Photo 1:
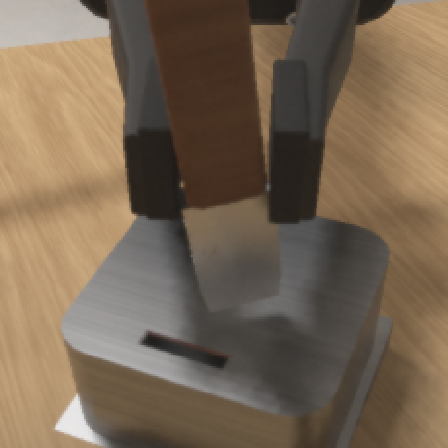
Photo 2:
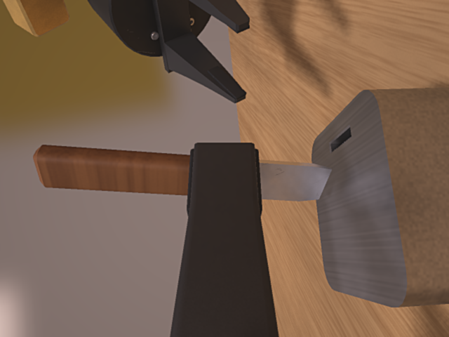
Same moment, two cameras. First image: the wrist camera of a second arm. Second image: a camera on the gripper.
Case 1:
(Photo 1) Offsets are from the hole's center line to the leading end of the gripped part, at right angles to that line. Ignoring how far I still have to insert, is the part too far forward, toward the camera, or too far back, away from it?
It's too far back.
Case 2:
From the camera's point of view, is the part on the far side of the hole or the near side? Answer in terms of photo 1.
The far side
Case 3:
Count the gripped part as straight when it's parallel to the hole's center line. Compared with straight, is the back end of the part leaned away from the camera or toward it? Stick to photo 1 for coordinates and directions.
Toward the camera
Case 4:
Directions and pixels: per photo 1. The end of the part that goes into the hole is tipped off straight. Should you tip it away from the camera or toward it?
toward
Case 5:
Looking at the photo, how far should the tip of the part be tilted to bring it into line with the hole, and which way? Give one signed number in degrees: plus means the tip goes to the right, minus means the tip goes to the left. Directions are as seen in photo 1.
-6°
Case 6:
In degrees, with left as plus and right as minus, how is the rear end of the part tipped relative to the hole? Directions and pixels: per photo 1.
+6°
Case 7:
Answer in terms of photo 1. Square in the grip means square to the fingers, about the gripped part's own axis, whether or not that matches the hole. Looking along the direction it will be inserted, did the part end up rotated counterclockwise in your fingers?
Yes
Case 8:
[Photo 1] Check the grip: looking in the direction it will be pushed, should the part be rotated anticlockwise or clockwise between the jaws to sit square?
It should be rotated clockwise between the jaws.
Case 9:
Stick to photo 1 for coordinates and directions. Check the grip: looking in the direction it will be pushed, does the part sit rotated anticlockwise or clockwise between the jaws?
It sits rotated anticlockwise between the jaws.
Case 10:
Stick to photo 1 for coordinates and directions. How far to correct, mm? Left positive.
14.5 mm
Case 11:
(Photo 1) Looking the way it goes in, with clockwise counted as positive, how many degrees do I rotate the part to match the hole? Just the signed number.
+34
